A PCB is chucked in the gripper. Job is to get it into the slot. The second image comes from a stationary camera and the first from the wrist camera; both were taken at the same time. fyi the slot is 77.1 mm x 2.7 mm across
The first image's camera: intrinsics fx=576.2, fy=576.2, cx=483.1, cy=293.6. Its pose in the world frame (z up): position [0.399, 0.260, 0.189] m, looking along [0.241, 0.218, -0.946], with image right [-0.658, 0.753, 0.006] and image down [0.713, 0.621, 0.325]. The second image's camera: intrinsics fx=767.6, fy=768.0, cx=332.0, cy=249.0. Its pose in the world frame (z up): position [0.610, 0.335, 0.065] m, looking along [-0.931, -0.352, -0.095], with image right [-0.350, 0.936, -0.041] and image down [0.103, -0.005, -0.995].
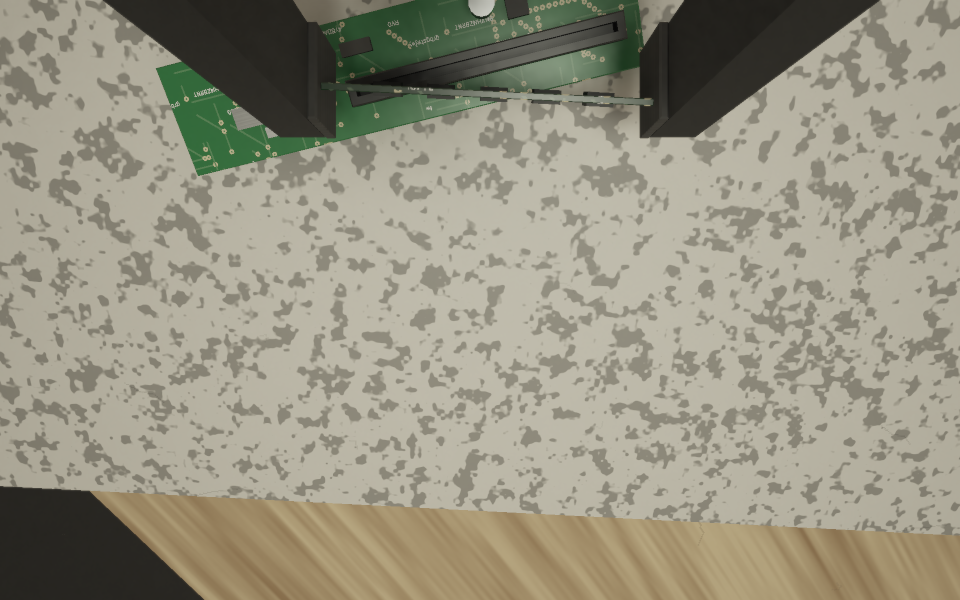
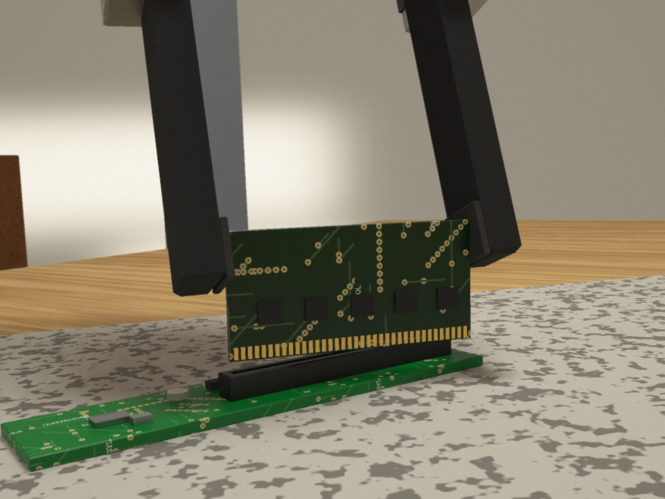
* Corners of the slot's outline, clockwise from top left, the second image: (231, 372), (433, 332), (439, 333), (235, 373)
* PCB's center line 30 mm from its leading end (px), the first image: (488, 94)
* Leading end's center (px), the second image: (355, 349)
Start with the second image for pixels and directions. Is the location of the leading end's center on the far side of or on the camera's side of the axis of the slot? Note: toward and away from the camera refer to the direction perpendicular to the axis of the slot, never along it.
Camera's side
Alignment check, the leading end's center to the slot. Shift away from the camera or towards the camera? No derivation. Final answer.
Away
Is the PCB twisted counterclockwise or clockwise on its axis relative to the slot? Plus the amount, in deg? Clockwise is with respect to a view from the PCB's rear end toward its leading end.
Clockwise, 16°
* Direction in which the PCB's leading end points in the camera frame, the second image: [0.03, 0.99, 0.10]
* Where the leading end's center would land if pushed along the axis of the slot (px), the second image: (355, 357)
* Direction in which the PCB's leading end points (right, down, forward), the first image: [-0.02, -0.33, 0.94]
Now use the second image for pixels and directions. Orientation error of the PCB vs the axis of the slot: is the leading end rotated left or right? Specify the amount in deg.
Left, 1°
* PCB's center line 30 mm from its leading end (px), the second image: (353, 248)
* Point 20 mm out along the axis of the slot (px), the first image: (485, 55)
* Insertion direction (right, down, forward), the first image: [-0.01, -0.32, 0.95]
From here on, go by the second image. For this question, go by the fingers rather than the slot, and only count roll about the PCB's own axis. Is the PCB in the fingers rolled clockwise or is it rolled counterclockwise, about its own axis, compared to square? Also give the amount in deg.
Clockwise, 3°
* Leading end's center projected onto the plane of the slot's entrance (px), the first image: (485, 93)
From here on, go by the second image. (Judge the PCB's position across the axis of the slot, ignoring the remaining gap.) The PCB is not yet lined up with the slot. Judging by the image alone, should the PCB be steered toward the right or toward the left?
Toward the left
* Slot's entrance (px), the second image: (344, 351)
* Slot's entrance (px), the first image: (484, 59)
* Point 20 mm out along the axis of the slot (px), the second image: (341, 287)
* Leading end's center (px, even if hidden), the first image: (485, 93)
